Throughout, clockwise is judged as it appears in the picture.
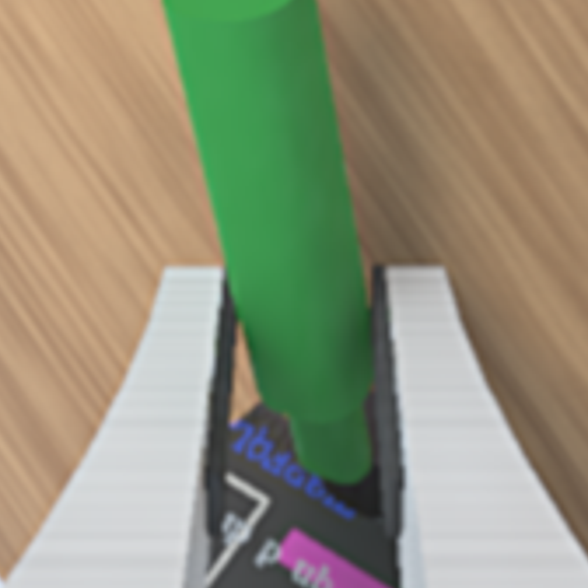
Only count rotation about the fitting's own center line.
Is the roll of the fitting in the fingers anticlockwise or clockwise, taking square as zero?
Clockwise
